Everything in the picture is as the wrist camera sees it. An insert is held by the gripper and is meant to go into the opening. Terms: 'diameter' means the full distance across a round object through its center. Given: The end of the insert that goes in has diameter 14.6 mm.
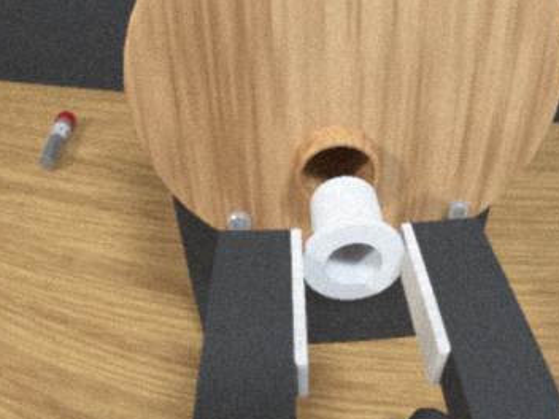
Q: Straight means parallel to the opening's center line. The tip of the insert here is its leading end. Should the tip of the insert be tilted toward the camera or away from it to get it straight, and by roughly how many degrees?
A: Toward the camera, 4°
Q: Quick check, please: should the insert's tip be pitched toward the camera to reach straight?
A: Yes
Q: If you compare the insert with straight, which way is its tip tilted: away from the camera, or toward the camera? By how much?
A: Away from the camera, 4 degrees
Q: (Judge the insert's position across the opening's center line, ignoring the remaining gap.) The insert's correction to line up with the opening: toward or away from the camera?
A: Away
